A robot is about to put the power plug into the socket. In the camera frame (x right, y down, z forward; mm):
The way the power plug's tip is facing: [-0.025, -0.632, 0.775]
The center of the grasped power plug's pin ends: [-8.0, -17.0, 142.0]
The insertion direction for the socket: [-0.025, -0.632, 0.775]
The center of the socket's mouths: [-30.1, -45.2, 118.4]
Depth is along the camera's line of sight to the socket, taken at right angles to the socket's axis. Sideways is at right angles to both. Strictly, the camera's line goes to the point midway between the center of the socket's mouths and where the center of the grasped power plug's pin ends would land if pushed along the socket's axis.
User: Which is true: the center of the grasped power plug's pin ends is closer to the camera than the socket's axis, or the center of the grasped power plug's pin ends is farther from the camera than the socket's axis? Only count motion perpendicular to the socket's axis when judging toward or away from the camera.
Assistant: Farther

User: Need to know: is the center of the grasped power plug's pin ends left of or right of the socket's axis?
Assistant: Right

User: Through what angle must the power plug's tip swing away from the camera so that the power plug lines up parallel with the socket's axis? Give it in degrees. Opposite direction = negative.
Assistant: 0
